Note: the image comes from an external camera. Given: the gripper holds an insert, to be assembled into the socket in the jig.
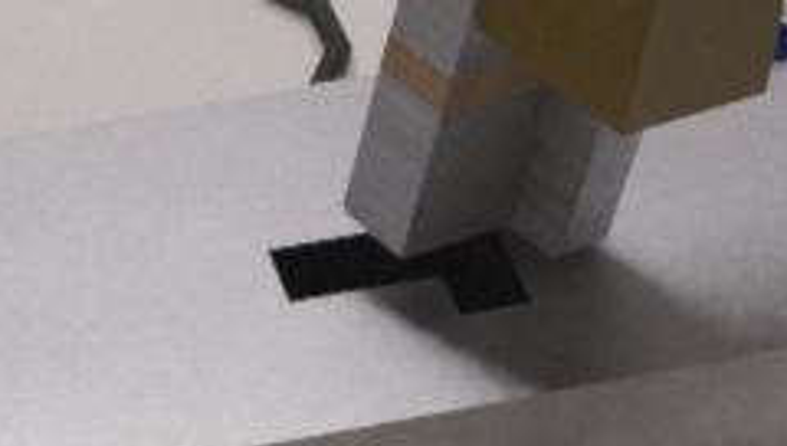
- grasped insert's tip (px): [450, 211]
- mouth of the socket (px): [388, 256]
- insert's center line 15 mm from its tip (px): [506, 23]
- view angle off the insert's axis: 59°
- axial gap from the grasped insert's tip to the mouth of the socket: 3 mm
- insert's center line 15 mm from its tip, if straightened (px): [451, 26]
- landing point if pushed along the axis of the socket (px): [450, 243]
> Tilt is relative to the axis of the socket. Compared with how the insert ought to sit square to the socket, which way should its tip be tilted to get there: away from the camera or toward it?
Away from the camera
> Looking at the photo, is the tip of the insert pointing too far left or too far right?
It's pointing too far left.
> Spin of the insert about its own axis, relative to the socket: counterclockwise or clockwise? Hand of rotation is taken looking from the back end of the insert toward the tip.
counterclockwise
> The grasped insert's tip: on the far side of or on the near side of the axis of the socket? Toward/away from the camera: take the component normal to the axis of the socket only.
far side
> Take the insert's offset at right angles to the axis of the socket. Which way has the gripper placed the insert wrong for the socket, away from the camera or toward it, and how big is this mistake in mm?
Away from the camera, 1 mm.
